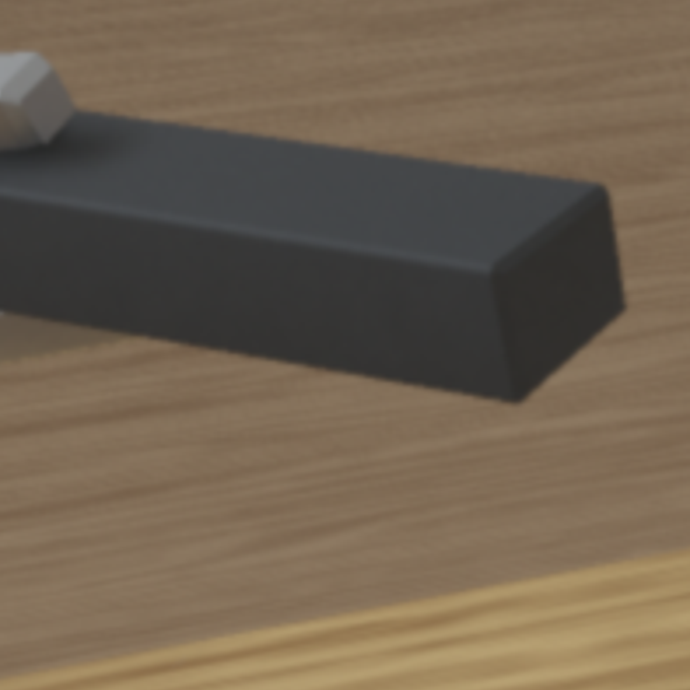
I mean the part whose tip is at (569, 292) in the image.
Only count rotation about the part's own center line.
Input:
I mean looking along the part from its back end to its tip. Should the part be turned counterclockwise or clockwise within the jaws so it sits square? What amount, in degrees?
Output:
9.9 deg clockwise
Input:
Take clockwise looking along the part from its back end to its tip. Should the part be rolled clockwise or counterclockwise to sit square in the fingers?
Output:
clockwise
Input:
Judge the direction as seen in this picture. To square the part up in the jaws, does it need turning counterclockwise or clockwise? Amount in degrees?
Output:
9.9 deg counterclockwise
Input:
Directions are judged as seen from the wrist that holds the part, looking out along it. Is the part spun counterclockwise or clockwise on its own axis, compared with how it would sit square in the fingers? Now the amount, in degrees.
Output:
9.9 deg counterclockwise
